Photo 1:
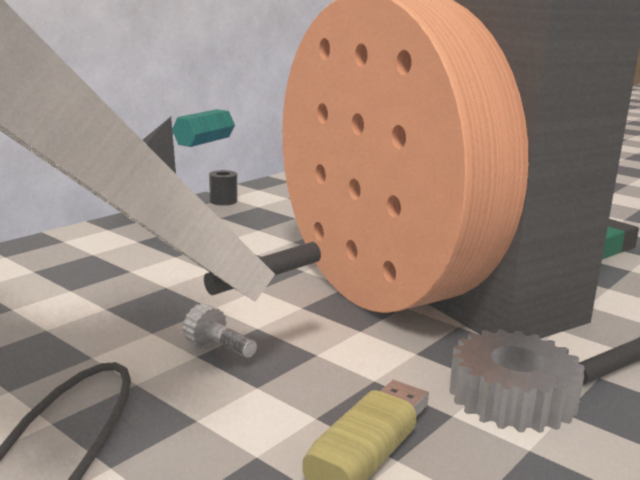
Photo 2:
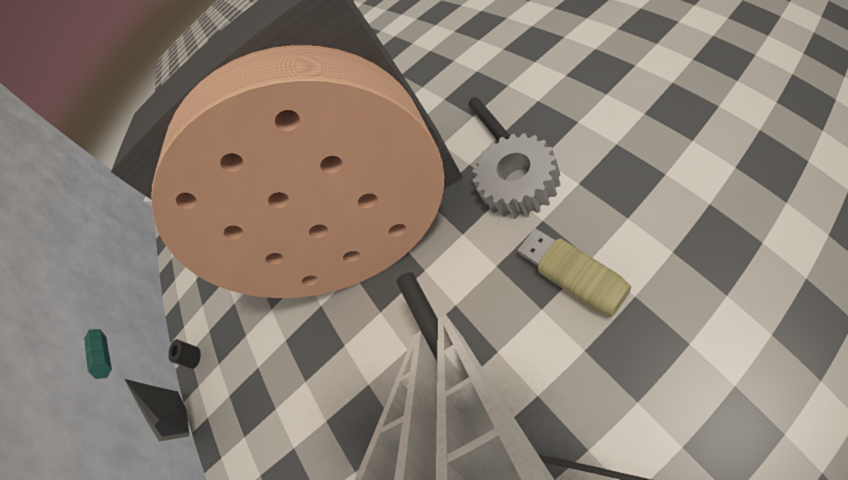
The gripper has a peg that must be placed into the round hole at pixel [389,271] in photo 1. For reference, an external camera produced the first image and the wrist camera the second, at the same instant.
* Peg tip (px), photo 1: (314, 251)
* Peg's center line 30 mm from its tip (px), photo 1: (236, 275)
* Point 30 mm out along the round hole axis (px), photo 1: (318, 286)
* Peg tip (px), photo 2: (405, 278)
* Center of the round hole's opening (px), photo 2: (397, 230)
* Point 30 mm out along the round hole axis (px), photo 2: (417, 287)
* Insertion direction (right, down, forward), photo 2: [-0.30, -0.75, 0.59]
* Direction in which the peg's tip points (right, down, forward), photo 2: [-0.42, -0.70, 0.57]
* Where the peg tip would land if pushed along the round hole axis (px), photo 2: (384, 213)
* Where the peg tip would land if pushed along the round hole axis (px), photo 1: (393, 237)
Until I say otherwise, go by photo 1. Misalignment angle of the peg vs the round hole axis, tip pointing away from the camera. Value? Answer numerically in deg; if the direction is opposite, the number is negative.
+5.5
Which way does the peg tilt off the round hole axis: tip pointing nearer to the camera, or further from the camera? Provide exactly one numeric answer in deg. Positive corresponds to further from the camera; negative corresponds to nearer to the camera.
+5.5
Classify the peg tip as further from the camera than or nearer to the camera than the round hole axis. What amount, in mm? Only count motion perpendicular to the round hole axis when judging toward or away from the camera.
Nearer, 6.9 mm
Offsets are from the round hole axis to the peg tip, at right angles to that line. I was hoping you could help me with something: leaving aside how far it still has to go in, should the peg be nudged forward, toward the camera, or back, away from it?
back
